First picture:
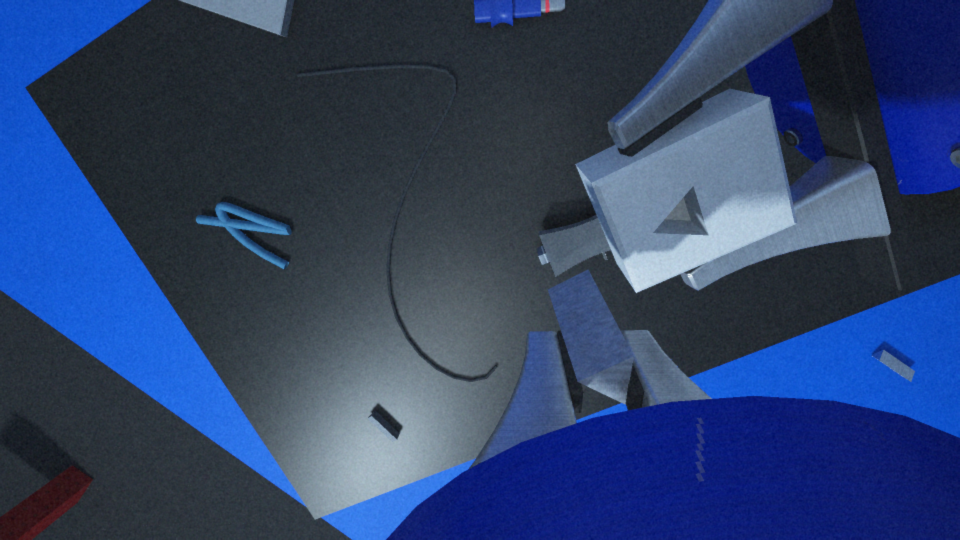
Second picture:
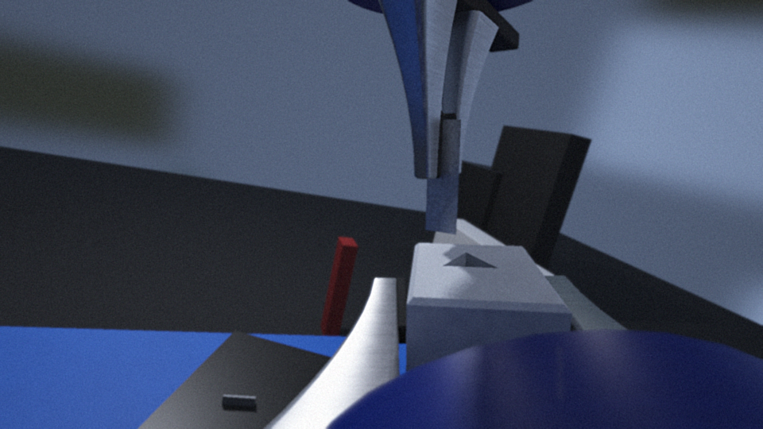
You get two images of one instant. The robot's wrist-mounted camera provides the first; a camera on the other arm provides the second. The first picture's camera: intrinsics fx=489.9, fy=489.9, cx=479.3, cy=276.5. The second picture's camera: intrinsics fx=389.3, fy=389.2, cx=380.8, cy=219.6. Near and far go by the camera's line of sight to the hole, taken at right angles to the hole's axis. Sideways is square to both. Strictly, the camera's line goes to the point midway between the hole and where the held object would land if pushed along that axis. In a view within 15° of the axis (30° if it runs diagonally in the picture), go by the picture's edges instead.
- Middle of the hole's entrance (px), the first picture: x=684, y=218
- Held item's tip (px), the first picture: x=573, y=289
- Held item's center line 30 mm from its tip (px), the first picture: x=611, y=379
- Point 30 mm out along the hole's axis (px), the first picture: x=768, y=289
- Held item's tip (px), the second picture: x=444, y=230
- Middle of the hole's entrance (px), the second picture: x=468, y=261
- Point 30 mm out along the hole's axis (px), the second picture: x=475, y=121
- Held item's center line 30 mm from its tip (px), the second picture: x=448, y=121
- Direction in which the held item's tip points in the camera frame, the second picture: [0.00, 0.97, 0.24]
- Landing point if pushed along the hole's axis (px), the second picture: x=444, y=230
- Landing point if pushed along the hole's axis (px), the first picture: x=573, y=289
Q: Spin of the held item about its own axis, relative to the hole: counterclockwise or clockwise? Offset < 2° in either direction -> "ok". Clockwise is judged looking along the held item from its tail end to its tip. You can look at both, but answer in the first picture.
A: Clockwise
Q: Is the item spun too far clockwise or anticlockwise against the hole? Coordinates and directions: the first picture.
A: clockwise
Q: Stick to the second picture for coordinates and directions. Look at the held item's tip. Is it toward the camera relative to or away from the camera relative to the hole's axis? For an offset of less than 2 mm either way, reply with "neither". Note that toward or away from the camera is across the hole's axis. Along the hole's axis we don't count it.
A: Away
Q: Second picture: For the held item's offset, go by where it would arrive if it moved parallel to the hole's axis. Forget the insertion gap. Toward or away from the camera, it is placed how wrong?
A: Too far away from the camera
